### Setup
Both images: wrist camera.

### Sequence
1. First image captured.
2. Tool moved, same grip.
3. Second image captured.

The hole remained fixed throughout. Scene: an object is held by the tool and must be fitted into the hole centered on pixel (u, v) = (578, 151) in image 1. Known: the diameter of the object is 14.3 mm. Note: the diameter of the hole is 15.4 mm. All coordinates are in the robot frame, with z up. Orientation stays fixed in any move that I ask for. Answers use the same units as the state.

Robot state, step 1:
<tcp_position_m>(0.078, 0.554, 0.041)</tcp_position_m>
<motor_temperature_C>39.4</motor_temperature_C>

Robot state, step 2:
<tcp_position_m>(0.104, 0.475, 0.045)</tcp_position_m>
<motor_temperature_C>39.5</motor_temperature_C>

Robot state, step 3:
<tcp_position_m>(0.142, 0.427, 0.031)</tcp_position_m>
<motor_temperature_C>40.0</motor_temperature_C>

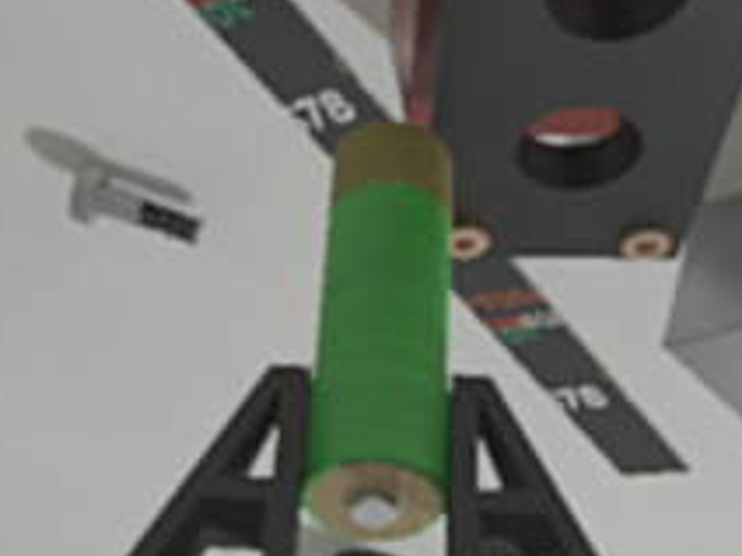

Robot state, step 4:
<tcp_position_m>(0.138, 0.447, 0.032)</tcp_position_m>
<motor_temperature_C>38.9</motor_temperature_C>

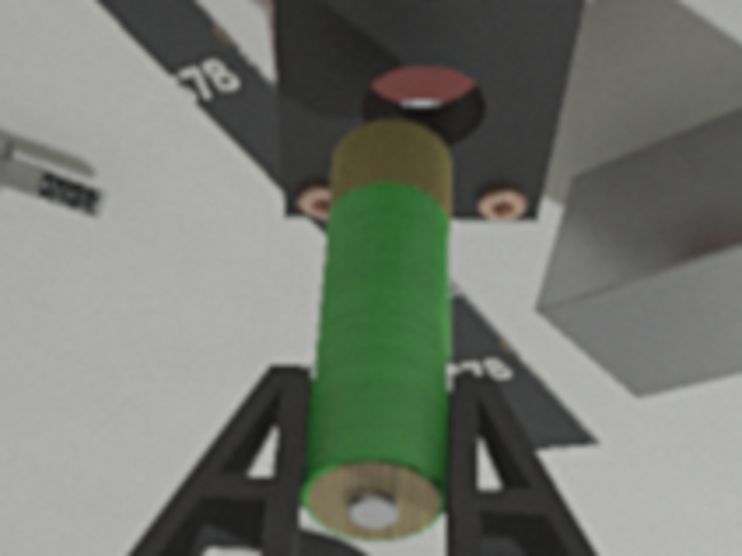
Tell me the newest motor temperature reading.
38.9 C
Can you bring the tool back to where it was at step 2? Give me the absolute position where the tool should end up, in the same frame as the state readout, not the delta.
(0.104, 0.475, 0.045)
